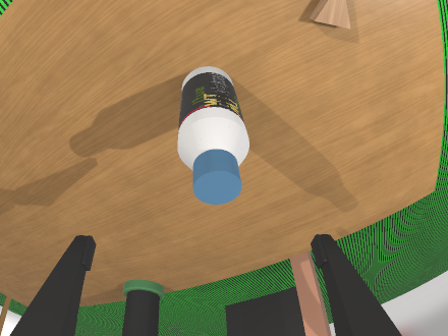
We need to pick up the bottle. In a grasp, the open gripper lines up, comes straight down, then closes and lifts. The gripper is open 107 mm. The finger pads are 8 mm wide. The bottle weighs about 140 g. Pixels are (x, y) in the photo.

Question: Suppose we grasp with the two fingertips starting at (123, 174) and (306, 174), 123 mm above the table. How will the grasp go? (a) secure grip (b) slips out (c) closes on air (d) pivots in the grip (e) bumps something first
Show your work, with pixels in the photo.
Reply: Way in: clear.
The fingers overlap it by 4 mm from their tips.
Width at the pads: 26 mm
Once gripped, the pads press on it about 15° from head-on.
Weight: about 140 g
Center of mass: (210, 120), 7 mm horizontally from the middle of where it's gripped
The pads can hold that.
Answer: a
